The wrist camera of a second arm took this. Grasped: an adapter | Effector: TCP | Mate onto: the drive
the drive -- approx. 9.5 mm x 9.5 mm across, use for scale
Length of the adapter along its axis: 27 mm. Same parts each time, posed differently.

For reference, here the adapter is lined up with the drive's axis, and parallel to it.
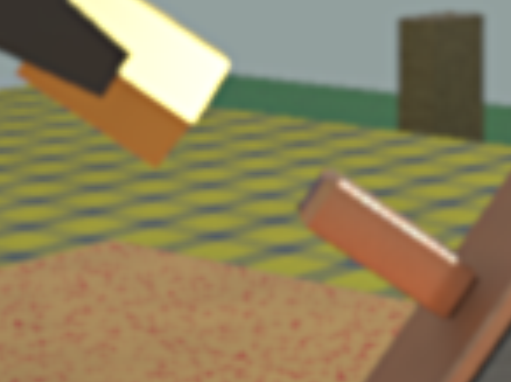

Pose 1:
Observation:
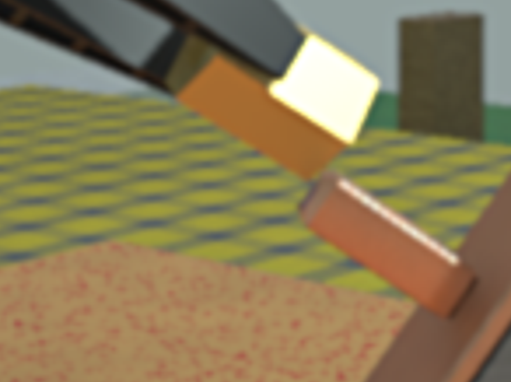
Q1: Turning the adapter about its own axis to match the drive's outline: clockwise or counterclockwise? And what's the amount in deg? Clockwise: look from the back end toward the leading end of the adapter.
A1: 2 degrees counterclockwise
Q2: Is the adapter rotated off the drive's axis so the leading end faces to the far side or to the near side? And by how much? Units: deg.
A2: 9 degrees to the far side
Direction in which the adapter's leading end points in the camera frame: [0.79, 0.54, 0.29]

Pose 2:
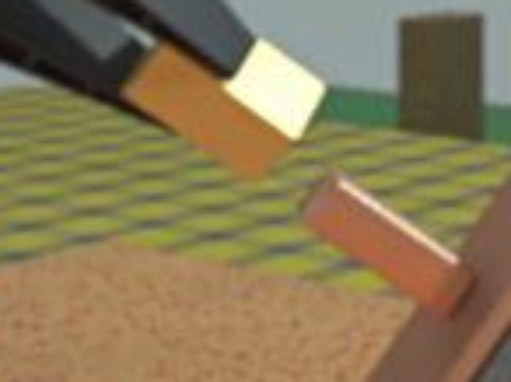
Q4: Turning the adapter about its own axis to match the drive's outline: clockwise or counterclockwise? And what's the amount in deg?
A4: 9 degrees clockwise
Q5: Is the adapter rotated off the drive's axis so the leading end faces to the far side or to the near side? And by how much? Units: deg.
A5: 0 degrees
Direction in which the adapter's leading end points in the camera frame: [0.80, 0.59, 0.14]

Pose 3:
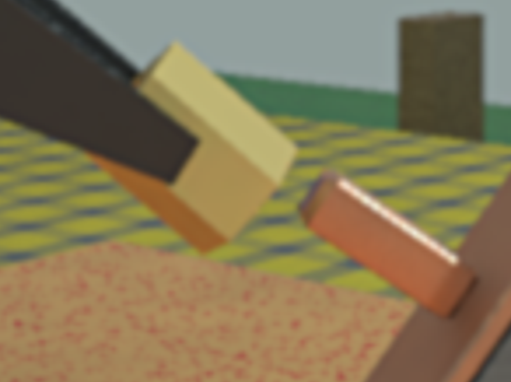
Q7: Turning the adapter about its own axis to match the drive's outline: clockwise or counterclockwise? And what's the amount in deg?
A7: 29 degrees counterclockwise
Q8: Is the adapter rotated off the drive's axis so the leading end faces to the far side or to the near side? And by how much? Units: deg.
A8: 0 degrees
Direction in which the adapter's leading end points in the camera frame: [0.74, 0.66, 0.12]

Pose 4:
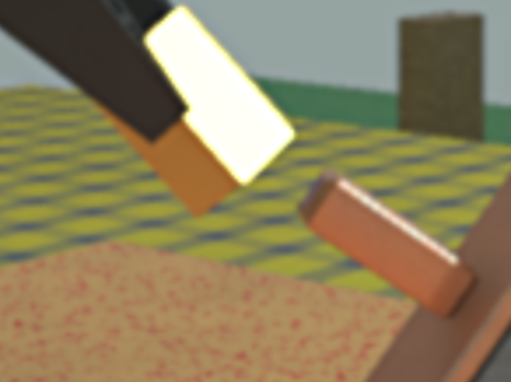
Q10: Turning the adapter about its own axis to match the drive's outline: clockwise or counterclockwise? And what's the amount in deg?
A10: 1 degree counterclockwise
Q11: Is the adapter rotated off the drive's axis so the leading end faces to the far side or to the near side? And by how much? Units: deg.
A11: 3 degrees to the near side
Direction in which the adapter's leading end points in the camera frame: [0.66, 0.75, 0.05]

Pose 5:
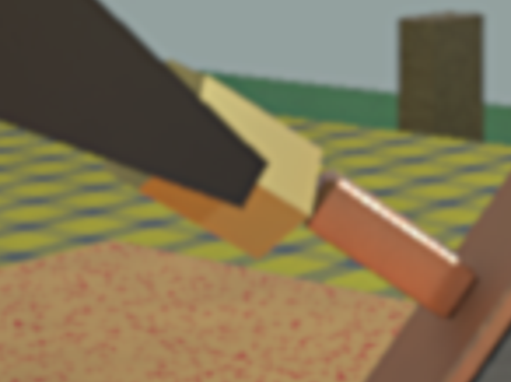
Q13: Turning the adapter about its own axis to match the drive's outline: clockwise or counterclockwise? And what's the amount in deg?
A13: 10 degrees clockwise
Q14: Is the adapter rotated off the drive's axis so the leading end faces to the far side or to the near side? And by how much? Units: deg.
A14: 27 degrees to the far side
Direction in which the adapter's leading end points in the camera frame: [0.66, 0.49, 0.57]

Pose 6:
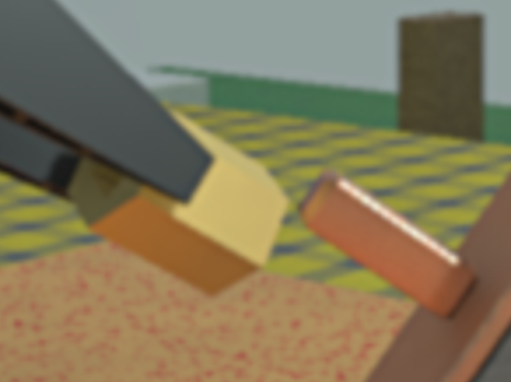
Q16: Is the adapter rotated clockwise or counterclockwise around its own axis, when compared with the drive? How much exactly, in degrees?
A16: 4 degrees clockwise
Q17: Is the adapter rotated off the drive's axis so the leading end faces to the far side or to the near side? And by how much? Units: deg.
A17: 24 degrees to the far side
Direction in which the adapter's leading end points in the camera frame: [0.68, 0.50, 0.54]

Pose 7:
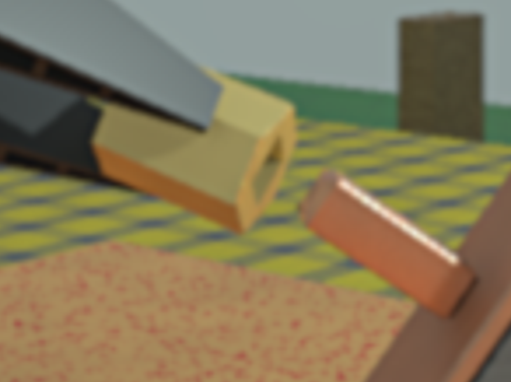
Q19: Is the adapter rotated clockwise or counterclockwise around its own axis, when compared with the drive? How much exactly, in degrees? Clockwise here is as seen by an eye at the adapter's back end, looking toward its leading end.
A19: 28 degrees counterclockwise
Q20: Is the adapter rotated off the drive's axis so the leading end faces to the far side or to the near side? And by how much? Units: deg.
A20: 25 degrees to the near side
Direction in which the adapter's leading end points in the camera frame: [0.90, 0.35, -0.27]
